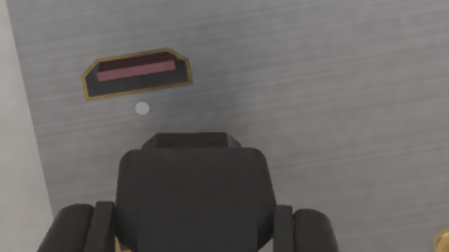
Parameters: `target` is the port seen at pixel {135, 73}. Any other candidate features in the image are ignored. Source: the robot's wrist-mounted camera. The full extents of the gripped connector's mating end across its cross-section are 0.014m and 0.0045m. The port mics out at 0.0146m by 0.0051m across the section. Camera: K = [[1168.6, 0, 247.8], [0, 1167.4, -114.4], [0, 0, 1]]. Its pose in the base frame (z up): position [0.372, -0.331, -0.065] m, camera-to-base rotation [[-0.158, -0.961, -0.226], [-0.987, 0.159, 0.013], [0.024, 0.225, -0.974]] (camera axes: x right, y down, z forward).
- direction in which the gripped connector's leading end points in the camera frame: [-0.07, -0.15, 0.99]
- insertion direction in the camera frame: [-0.02, -0.22, 0.97]
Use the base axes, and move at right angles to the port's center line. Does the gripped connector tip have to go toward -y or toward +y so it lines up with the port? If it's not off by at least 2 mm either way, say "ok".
+y
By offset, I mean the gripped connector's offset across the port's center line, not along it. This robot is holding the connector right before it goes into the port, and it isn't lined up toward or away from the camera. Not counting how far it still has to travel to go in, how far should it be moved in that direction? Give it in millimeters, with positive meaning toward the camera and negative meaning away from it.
+8 mm
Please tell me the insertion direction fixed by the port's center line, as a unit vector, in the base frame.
[0.00, 0.00, -1.00]
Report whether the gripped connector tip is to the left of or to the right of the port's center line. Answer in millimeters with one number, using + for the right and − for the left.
9
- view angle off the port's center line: 22°
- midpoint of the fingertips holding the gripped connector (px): [194, 227]
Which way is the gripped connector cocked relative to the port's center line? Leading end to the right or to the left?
left
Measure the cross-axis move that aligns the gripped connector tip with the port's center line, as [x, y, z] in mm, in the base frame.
[10.5, 6.4, 0.0]
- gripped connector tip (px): [191, 147]
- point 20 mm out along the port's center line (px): [124, 133]
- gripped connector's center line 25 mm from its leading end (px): [196, 223]
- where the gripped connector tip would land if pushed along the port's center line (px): [192, 132]
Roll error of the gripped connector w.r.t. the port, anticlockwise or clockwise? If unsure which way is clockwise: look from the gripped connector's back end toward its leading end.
clockwise
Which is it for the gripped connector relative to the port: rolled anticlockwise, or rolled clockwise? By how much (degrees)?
clockwise, 10°
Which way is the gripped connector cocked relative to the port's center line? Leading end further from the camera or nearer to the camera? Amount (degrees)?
further, 5°
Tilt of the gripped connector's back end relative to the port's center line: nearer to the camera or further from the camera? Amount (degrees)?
nearer, 5°
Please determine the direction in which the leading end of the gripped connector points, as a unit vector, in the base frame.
[-0.07, 0.06, -1.00]
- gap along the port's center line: 5 mm
